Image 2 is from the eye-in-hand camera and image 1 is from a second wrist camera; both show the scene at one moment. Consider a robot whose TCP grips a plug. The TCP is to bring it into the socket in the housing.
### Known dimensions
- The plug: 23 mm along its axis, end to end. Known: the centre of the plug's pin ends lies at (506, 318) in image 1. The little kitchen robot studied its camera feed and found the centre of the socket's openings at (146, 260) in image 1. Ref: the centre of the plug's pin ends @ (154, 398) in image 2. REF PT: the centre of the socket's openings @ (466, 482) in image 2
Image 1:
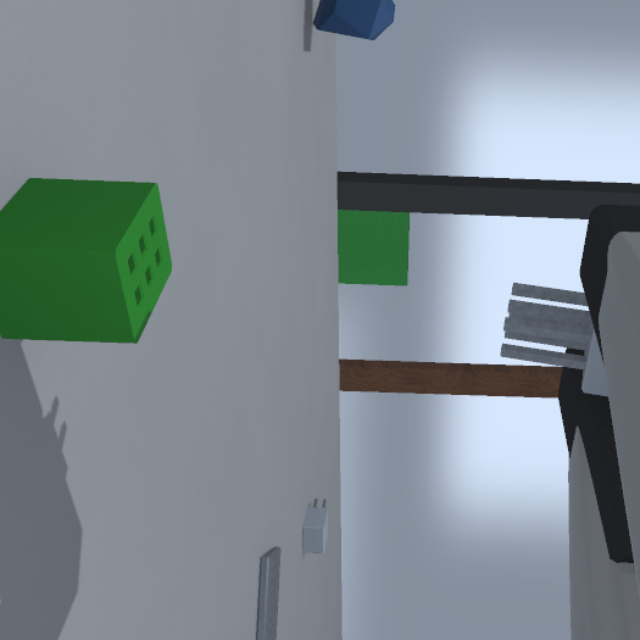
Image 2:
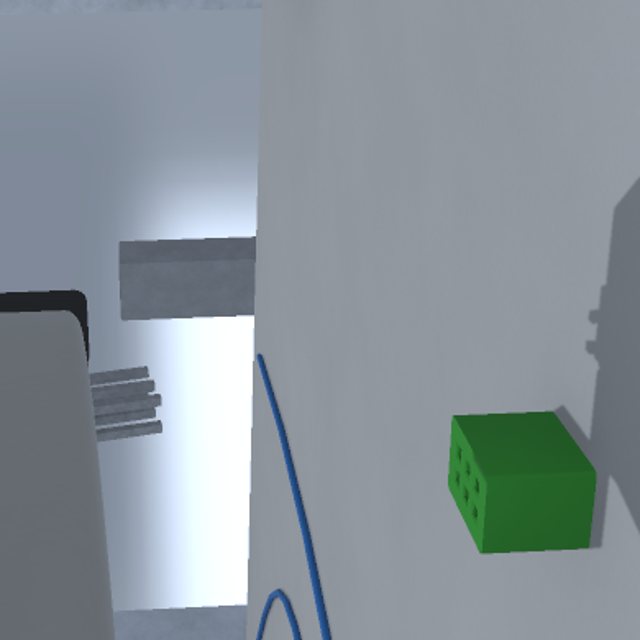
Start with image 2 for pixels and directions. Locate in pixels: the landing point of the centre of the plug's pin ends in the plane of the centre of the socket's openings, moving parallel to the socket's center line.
(456, 386)
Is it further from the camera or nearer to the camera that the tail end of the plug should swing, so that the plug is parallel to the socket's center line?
further
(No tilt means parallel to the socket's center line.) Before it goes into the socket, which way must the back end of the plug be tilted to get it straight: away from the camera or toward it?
The back end must be tilted 9.7° away from the camera.
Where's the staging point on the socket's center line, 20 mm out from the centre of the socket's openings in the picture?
(297, 489)
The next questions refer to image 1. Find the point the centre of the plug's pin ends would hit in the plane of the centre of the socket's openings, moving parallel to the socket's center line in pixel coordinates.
(176, 306)
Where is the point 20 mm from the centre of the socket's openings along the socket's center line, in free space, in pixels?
(352, 268)
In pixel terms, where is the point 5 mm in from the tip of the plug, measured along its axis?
(551, 325)
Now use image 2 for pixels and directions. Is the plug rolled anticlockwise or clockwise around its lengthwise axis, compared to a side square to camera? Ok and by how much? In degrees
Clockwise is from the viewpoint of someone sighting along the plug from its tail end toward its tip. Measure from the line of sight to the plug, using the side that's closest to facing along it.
clockwise, 29.9°
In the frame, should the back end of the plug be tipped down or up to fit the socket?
up
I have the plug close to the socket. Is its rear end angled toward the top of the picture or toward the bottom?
Bottom
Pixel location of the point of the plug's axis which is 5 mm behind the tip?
(113, 404)
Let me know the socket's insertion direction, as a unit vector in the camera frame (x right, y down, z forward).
[1.00, -0.03, 0.04]
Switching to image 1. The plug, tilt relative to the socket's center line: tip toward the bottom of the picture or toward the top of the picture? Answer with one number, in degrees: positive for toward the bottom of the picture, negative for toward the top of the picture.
-6.4
